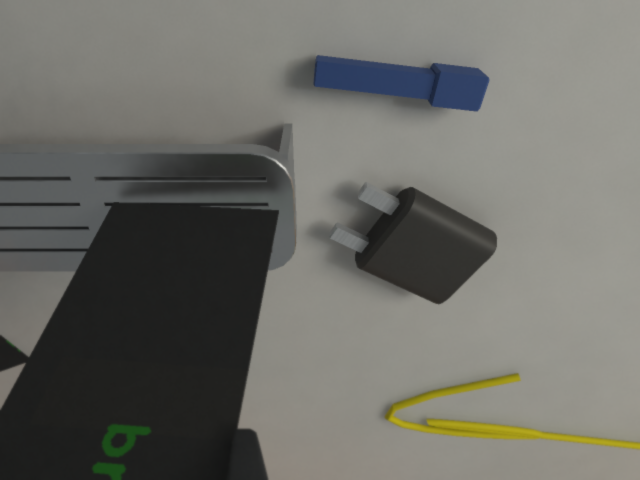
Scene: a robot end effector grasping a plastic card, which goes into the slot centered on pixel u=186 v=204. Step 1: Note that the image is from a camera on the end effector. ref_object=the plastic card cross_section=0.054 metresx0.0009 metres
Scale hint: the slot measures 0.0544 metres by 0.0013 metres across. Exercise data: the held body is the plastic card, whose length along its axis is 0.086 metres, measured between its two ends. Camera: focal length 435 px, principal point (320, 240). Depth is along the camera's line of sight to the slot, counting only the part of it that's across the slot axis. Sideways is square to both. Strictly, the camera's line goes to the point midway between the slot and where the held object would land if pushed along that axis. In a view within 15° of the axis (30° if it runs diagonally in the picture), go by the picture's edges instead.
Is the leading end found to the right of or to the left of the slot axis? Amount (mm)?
right, 3.0 mm
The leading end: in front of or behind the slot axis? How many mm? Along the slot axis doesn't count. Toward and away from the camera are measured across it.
in front, 4.0 mm
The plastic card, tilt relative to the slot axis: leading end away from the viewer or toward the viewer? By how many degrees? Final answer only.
toward, 14°
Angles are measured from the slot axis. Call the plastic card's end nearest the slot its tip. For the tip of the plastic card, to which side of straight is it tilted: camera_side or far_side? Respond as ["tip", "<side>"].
["tip", "camera_side"]
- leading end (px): (195, 206)
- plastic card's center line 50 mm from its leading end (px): (143, 349)
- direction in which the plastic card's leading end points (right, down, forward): [0.08, -0.76, 0.65]
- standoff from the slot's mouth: 4.3 mm
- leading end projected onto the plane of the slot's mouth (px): (198, 199)
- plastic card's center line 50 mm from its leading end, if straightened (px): (145, 320)
